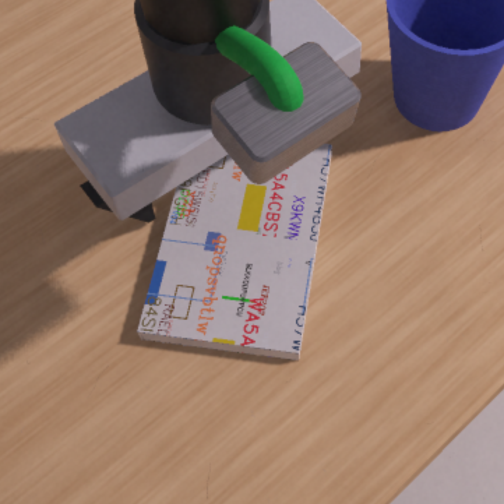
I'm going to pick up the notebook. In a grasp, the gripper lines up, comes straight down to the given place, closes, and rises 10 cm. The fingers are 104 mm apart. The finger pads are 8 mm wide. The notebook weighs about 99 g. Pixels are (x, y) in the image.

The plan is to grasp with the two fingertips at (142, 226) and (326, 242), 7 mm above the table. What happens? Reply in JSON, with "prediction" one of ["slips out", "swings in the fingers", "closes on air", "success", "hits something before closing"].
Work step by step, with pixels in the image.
Way in: clear.
The fingers overlap it by 5 mm from their tips.
Width at the pads: 84 mm
Once gripped, the pads press on it head-on.
Weight: about 99 g
Center of mass: (242, 236), 2 mm horizontally from the middle of where it's gripped
The pads can hold that.
Answer: {"prediction": "success"}
